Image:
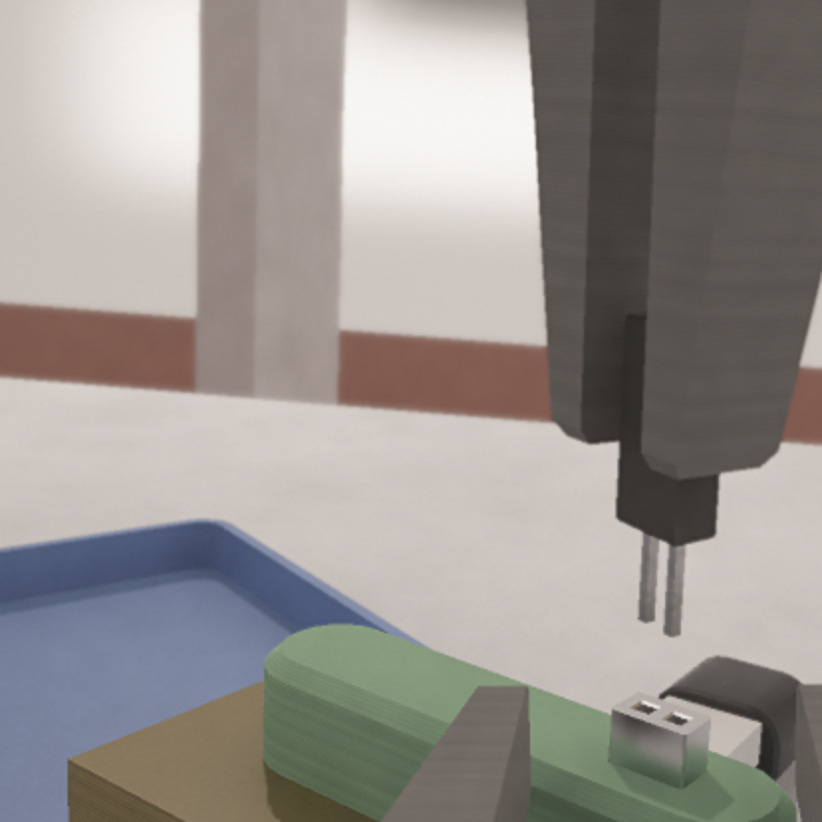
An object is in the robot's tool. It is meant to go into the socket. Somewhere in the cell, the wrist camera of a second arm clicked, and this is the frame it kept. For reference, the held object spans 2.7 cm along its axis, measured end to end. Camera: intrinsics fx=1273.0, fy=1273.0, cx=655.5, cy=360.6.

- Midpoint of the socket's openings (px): (661, 712)
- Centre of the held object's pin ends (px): (658, 627)
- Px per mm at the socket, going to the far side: 4.8
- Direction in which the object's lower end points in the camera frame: [-0.05, 0.98, 0.20]
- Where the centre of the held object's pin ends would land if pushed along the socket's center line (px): (650, 745)
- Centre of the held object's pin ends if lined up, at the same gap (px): (669, 601)

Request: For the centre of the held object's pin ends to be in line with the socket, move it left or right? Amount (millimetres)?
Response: 1 mm right

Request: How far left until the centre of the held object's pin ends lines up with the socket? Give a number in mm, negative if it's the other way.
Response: -1

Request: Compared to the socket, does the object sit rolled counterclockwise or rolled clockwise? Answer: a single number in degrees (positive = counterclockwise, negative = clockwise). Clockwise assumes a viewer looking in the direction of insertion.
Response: -18

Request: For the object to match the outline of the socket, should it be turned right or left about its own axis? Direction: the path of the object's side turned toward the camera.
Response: Right

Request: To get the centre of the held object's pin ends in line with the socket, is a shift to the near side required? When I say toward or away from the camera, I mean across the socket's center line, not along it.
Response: No

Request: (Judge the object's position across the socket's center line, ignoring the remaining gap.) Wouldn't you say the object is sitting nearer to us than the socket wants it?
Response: Yes

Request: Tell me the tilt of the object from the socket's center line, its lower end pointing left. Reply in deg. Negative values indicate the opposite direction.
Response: -1
